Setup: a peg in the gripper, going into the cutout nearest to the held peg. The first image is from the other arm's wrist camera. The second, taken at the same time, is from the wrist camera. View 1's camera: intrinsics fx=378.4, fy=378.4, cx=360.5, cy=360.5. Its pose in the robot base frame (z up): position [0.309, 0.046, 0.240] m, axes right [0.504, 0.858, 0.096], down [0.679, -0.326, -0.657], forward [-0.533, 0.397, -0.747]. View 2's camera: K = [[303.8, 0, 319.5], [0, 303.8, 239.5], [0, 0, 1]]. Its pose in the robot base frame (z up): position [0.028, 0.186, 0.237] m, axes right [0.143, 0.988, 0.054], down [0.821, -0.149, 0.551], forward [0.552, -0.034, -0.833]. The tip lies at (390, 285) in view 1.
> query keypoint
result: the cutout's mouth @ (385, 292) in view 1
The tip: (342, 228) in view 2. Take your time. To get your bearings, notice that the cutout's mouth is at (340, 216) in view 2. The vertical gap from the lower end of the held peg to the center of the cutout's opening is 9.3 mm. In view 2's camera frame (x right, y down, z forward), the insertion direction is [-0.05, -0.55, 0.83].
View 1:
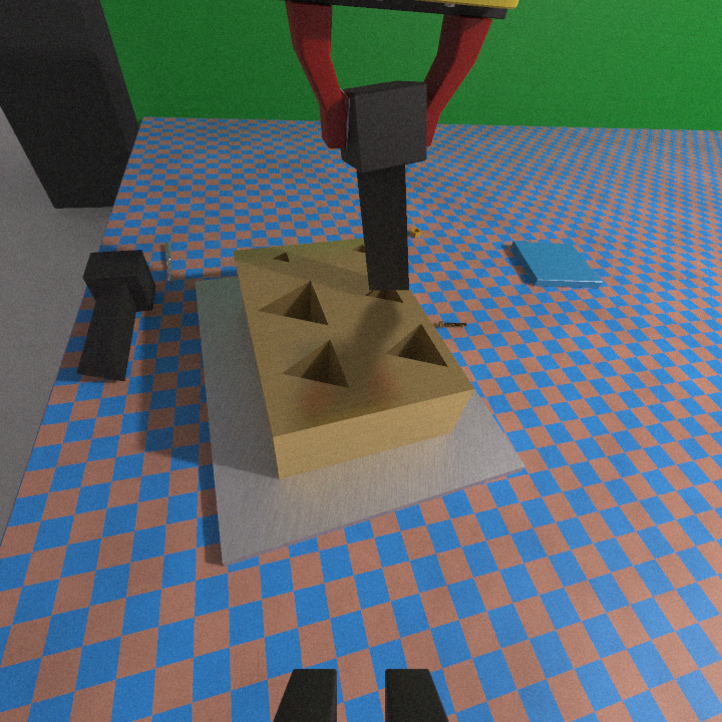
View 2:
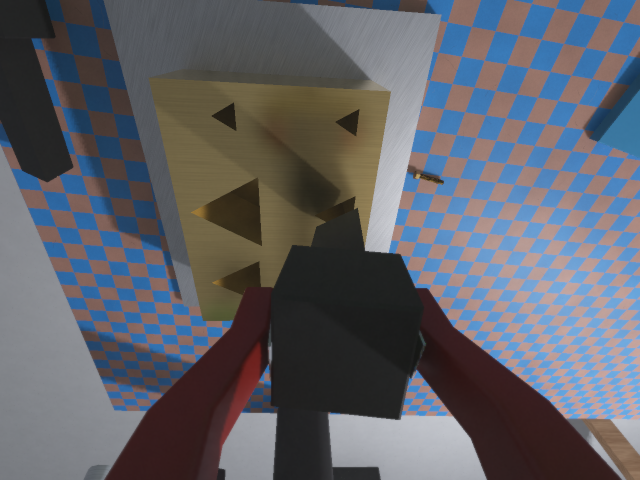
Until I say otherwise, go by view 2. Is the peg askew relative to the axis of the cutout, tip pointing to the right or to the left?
right
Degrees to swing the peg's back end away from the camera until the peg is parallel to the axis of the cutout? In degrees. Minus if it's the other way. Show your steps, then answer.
If it were straight, the peg would be seen about 32° from end-on
It's seen about 18° from end-on
Its back end leans 32 - 18 = 14° nearer to the camera, so its tip points further from the camera
Final answer: 14
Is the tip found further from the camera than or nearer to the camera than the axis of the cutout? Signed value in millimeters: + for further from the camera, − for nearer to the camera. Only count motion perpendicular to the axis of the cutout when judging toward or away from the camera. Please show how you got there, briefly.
View 2: tip at (342, 228), cutout at (340, 216)
View 1: tip at (390, 285), cutout at (385, 292)
Let g be the gap along the axis, d the offset away from view 2's camera, and s the offset to the right in view 2
s ≈ -0.4 mm
In view 2 it looks 8.0 mm out along the axis: 0.5 g + 0.87 d = 8.0
In view 1 it looks 5.6 mm out along the axis: 0.79 g - 0.44 d + 0.43 s = 5.6
Solving: g = 9.4 mm, d = 3.8 mm
Final answer: 3.8
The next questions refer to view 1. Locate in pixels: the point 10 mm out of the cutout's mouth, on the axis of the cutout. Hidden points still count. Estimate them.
(387, 281)
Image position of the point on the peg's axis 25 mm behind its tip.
(388, 253)
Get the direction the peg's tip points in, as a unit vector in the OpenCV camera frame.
[0.11, 0.77, 0.63]
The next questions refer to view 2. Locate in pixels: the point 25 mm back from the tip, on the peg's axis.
(342, 241)
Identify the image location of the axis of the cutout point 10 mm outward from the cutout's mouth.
(341, 223)
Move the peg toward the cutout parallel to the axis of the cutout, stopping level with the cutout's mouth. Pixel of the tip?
(340, 221)
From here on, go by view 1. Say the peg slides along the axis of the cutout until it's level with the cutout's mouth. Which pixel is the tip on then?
(388, 295)
